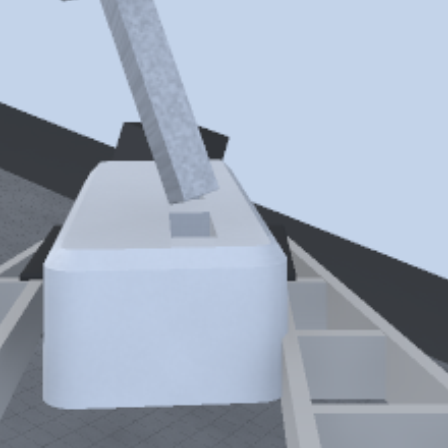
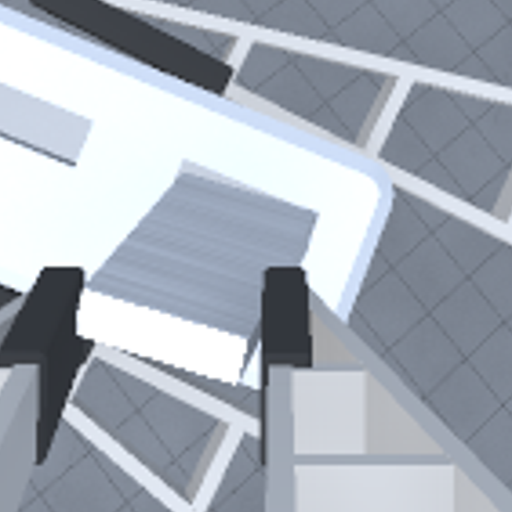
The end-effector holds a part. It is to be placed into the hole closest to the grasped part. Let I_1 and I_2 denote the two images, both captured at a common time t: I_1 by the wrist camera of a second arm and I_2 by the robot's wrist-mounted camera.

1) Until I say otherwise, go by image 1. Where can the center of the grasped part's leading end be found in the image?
(193, 197)

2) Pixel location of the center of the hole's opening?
(191, 224)

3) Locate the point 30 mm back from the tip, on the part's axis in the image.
(130, 16)

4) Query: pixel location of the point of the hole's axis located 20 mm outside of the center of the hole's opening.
(191, 93)

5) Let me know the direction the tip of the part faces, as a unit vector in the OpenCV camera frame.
[0.34, 0.92, -0.19]

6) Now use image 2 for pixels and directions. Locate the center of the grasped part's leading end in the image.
(245, 210)

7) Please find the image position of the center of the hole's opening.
(241, 209)

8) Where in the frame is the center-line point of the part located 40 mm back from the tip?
(168, 323)

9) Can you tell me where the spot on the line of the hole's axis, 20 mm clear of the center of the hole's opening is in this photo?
(250, 218)

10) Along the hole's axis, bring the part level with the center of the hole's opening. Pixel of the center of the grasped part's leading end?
(243, 208)

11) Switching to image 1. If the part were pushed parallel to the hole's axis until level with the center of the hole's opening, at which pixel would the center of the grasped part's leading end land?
(193, 224)

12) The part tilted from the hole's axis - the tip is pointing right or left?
Right

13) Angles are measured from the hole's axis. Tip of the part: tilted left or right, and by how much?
Right by 19°

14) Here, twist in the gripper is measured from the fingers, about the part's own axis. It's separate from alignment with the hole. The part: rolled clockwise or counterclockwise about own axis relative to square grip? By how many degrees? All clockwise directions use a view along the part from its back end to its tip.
Clockwise, 13°

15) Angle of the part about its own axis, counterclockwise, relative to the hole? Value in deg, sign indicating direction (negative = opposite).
8

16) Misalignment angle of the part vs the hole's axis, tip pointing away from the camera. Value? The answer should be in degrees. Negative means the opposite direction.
-8

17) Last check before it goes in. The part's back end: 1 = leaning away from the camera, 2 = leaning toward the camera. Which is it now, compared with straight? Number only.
1

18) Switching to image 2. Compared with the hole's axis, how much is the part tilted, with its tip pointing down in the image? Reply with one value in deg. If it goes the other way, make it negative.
-14

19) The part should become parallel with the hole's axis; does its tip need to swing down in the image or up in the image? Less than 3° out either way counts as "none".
Down
